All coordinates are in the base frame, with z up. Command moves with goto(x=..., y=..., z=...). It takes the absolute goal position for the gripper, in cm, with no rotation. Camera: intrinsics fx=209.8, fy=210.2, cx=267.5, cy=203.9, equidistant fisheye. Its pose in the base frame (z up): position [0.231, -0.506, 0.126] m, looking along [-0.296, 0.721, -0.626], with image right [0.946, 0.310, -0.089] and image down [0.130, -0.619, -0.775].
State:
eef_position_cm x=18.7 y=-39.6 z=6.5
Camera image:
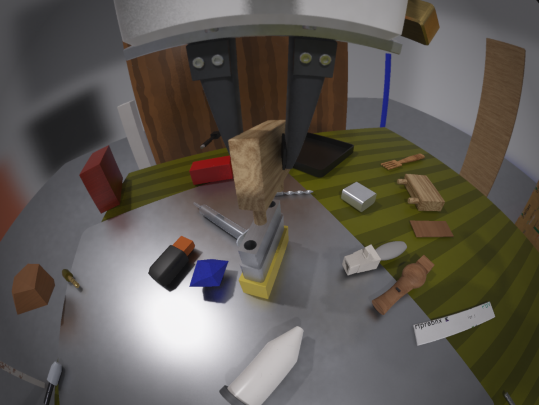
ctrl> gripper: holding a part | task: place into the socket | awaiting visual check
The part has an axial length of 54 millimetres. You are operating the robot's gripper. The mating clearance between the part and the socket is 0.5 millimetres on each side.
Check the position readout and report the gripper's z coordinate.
6.5 cm
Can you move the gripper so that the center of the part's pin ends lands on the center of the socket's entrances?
goto(x=18.0, y=-40.1, z=5.1)
